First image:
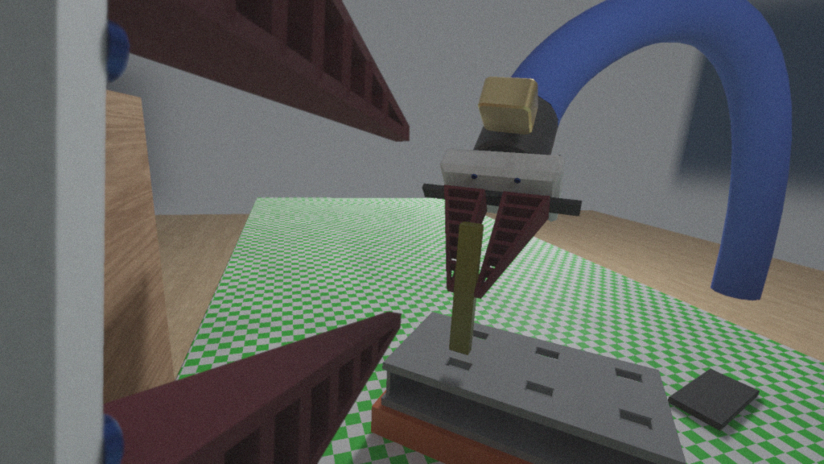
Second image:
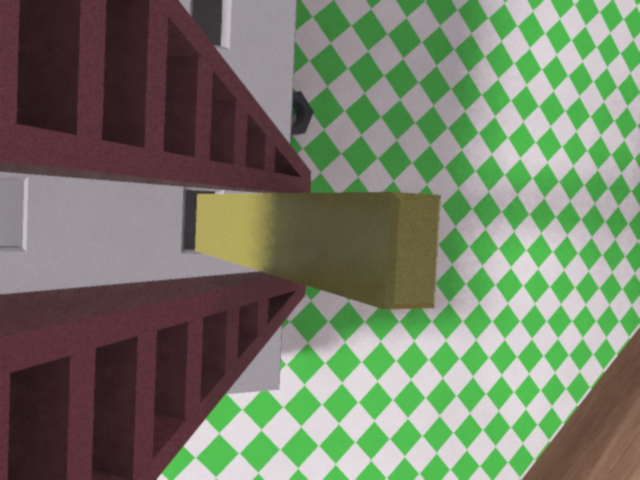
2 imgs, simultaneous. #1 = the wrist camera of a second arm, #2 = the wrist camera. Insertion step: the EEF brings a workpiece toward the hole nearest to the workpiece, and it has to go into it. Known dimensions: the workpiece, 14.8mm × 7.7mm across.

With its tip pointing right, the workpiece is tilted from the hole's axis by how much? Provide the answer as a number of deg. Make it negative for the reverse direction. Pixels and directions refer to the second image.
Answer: 0
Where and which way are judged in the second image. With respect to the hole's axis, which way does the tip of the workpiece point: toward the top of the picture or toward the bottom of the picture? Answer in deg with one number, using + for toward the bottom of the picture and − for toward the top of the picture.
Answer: 0
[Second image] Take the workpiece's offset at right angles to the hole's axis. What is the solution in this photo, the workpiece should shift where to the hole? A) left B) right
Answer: B
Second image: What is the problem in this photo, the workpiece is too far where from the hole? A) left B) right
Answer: A
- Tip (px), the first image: (459, 350)
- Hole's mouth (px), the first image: (458, 364)
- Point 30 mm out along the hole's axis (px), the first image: (462, 327)
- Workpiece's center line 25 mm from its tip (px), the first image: (462, 319)
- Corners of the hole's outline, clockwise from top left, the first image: (450, 357), (471, 364), (467, 371), (445, 364)
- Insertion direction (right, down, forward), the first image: [-0.05, 0.97, 0.25]
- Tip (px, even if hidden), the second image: (209, 223)
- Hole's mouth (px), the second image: (202, 220)
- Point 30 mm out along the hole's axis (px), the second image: (236, 224)
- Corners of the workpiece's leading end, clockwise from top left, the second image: (199, 197), (221, 198), (219, 248), (197, 247)
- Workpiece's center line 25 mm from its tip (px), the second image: (240, 227)
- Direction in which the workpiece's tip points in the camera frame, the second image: [-0.43, -0.06, 0.90]
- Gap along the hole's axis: 11 mm
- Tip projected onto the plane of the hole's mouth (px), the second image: (199, 221)
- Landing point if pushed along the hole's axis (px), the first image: (458, 363)
